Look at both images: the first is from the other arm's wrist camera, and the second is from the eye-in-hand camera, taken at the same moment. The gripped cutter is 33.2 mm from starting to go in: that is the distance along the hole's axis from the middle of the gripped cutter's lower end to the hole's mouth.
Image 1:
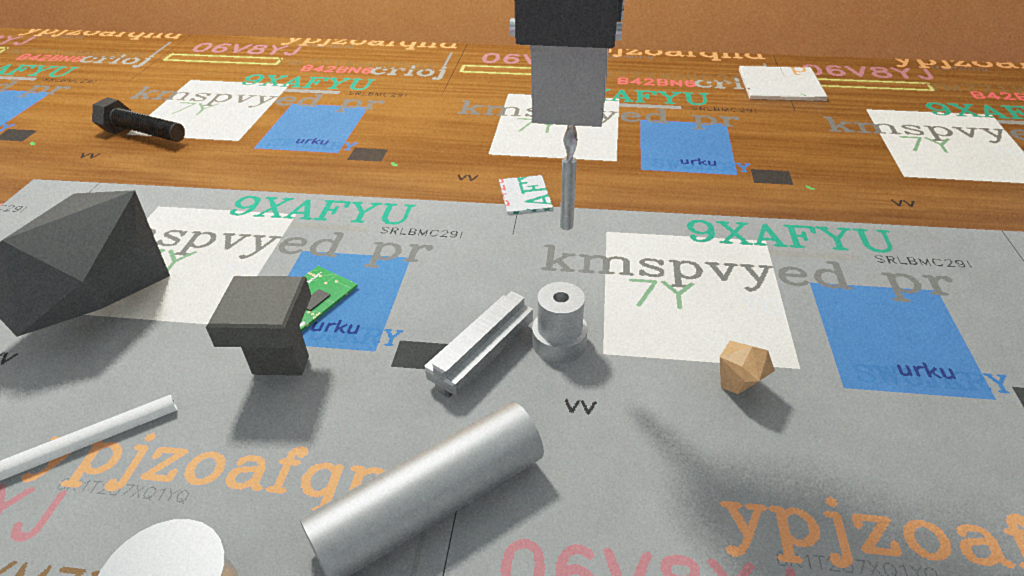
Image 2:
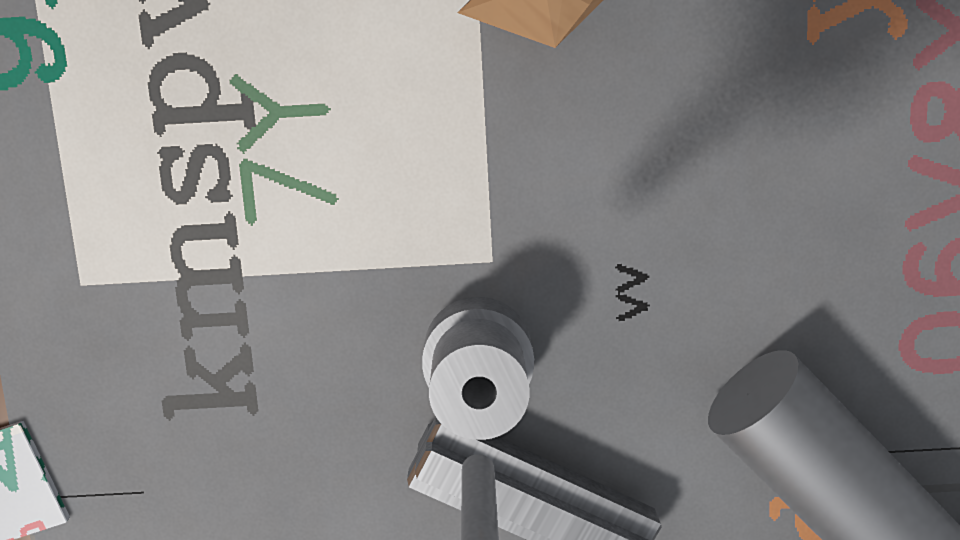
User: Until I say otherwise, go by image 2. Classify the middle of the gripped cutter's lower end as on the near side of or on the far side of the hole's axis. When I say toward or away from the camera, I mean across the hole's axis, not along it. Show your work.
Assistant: Image 2: leading end at (478, 467), hole at (479, 393)
Image 1: leading end at (566, 227), hole at (561, 297)
Let g be the gap along the axis, d the offset away from image 2's camera, and s the offset to the right in image 2
s ≈ -0.6 mm
In image 2 it looks 11.0 mm out along the axis: 0.36 g + 0.93 d = 11.0
In image 1 it looks 25.2 mm out along the axis: 0.75 g + 0.05 d - 0.66 s = 25.2
Solving: g = 33.1 mm, d = -1.0 mm
=> near side

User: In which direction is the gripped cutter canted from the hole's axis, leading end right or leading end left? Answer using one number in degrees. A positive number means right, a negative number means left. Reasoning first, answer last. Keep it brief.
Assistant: Leading end at (478, 467)
10 mm back along its center line: (478, 499)
If it were straight, that would be at (478, 499)
The difference has a component of 0.0 px right
At about 7.27 px/mm, that's 0.0 / 7.27 = 0.0 mm
Its tail end leans asin(0.0 / 10) = 0° that way
=> 0

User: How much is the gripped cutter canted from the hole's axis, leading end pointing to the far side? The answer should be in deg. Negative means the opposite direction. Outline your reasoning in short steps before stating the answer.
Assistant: Leading end at (478, 467)
10 mm back along its center line: (478, 499)
If it were straight, that would be at (478, 499)
The difference has a component of 0.0 px to the far side
At about 6.65 px/mm, that's 0.0 / 6.65 = 0.0 mm
Its tail end leans asin(0.0 / 10) = 0° that way
=> 0
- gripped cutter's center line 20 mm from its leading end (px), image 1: (568, 179)
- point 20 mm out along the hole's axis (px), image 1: (562, 257)
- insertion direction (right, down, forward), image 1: [0.02, 0.76, 0.66]
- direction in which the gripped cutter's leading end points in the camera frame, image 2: [0.00, -0.23, 0.97]
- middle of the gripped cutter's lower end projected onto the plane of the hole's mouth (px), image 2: (476, 388)
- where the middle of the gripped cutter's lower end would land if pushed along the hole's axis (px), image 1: (563, 296)
